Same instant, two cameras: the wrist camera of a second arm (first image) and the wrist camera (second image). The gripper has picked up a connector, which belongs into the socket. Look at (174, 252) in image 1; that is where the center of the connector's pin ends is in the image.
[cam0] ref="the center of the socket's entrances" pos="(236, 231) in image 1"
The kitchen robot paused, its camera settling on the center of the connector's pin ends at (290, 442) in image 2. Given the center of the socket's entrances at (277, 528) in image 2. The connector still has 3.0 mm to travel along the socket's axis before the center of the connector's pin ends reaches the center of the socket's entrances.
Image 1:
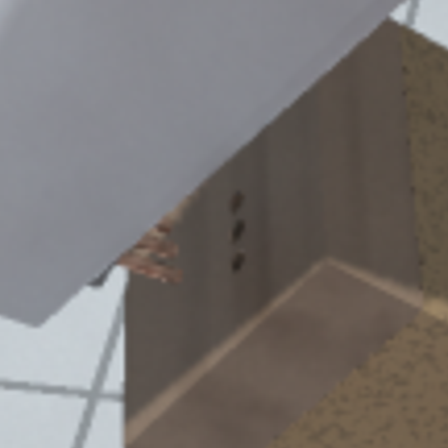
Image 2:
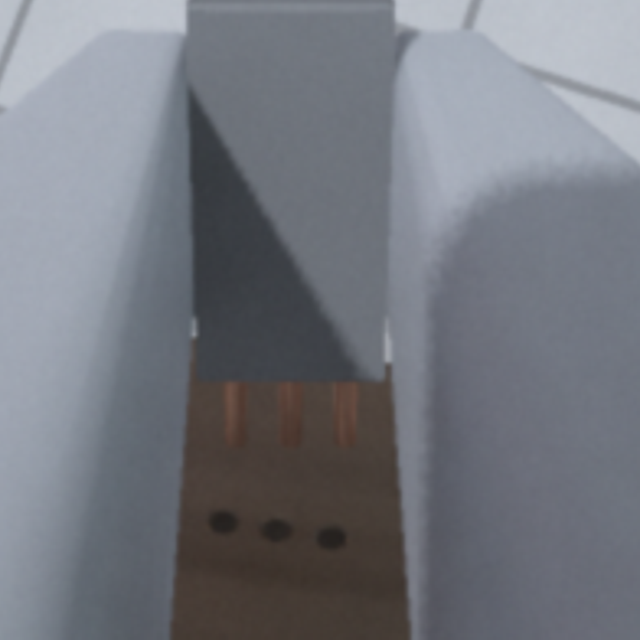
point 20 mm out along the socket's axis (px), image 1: (40, 135)
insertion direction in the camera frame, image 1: [0.80, 0.41, 0.44]
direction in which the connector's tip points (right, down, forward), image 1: [0.86, 0.31, 0.40]
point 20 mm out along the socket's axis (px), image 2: (280, 298)
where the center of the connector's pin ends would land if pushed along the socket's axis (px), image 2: (289, 472)
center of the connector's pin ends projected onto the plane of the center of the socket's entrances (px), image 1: (202, 265)
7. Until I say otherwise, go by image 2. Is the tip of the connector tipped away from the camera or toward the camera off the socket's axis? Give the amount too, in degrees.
7 deg toward
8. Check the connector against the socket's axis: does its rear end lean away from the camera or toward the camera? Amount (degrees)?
7 deg away
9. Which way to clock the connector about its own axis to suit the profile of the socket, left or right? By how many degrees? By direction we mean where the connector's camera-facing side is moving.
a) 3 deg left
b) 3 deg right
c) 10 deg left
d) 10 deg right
c
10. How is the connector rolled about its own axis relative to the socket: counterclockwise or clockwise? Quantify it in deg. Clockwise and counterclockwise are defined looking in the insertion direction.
10 deg counterclockwise
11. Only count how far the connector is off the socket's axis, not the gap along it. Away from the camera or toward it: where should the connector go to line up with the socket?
Toward it
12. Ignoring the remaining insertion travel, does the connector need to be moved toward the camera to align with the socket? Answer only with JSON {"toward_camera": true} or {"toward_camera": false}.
{"toward_camera": true}
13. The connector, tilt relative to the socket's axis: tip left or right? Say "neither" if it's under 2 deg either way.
neither
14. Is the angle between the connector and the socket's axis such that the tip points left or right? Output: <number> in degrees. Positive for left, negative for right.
-1
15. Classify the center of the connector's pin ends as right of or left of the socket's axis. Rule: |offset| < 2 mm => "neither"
neither
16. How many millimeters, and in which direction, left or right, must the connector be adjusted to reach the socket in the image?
1 mm, left
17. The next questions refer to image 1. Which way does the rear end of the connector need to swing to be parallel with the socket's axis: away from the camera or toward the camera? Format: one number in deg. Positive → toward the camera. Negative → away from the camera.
3
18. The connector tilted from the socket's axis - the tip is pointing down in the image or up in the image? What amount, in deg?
6 deg up
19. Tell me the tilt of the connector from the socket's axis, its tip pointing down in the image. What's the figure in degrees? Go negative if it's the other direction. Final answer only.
-6
